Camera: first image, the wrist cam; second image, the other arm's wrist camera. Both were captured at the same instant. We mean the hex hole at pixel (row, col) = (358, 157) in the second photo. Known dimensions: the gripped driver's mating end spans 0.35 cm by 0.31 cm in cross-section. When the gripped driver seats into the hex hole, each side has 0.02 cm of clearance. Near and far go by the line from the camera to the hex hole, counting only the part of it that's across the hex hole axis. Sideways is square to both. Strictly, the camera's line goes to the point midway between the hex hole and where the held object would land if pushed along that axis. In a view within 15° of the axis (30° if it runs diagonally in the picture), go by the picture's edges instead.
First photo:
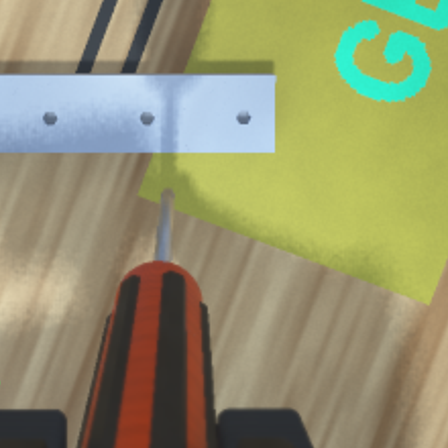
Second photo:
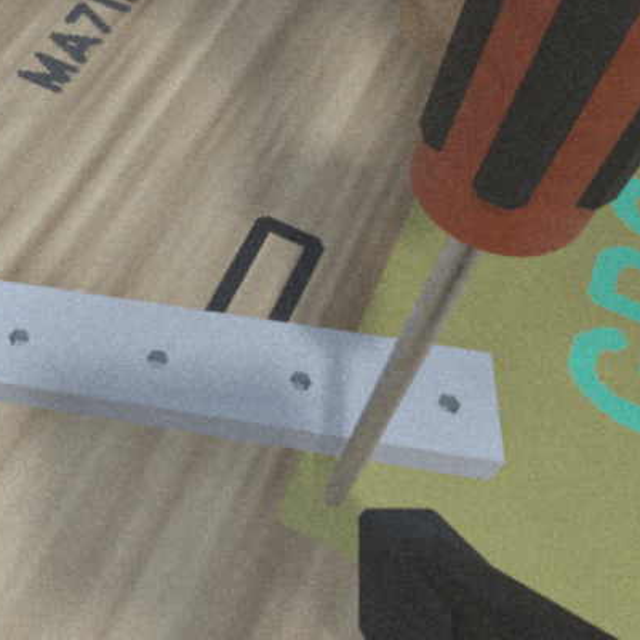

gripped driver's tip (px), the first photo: (167, 194)
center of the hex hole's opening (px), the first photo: (50, 118)
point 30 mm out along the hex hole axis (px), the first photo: (37, 131)
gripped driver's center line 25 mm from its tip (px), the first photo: (165, 217)
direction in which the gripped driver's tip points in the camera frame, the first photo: [0.04, -0.07, 1.00]
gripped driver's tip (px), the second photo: (333, 497)
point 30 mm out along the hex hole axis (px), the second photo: (171, 265)
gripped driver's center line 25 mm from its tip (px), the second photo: (364, 439)
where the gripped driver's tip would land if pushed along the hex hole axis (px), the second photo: (332, 498)
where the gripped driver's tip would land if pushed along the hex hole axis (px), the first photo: (167, 193)
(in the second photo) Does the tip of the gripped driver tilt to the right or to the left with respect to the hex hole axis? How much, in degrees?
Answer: right, 2 deg
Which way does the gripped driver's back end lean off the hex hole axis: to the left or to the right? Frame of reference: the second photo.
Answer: left
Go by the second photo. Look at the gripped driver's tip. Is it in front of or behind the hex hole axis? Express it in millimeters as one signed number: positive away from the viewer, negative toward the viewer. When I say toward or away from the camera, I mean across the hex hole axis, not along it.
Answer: -11.8
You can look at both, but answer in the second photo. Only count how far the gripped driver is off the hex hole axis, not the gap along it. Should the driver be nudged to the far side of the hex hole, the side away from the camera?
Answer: Yes
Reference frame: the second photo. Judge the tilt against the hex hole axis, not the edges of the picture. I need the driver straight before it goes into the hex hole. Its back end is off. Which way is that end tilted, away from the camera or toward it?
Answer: Toward the camera.
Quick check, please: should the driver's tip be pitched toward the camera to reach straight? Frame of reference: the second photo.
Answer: Yes
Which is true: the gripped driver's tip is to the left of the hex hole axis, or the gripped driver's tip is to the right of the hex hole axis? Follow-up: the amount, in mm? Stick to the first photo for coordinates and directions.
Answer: right, 30.1 mm
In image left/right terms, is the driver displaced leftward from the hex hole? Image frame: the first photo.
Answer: No
